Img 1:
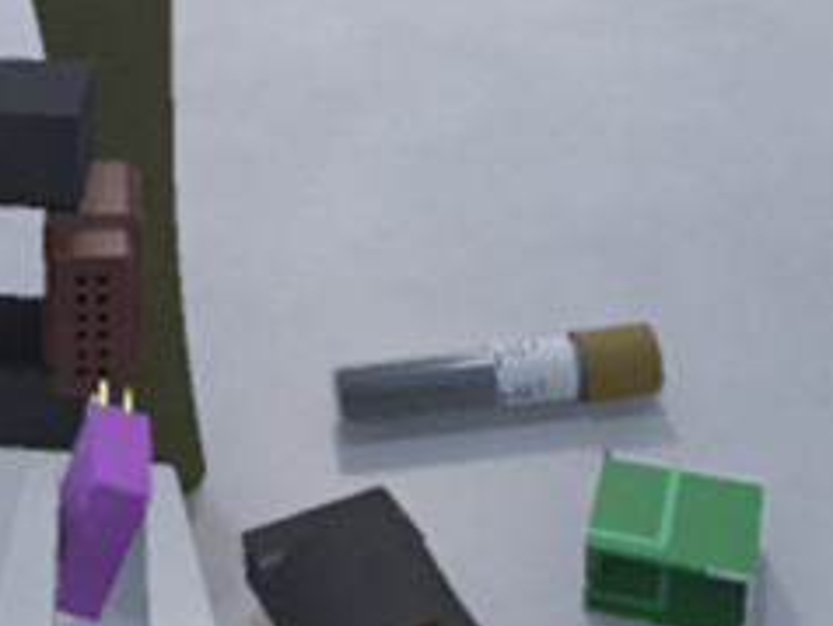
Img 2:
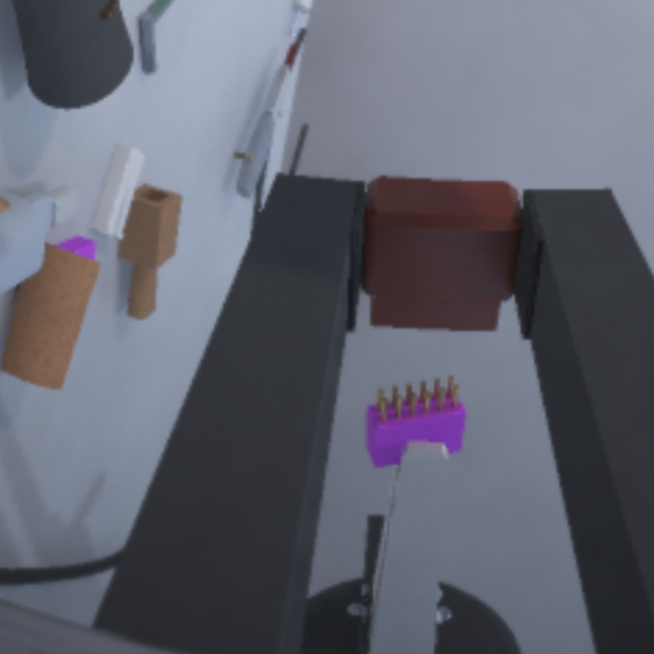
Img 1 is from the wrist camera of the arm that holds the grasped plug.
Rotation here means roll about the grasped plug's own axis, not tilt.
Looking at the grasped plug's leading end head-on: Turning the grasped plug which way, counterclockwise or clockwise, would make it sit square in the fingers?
clockwise
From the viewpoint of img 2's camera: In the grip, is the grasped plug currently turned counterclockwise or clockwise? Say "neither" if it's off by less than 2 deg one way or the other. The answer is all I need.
counterclockwise
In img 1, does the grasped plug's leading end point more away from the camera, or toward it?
away
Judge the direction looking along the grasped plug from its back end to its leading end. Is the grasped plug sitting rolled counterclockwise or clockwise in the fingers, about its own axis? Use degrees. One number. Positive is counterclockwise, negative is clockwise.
-19
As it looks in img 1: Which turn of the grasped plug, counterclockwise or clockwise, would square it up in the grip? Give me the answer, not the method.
counterclockwise
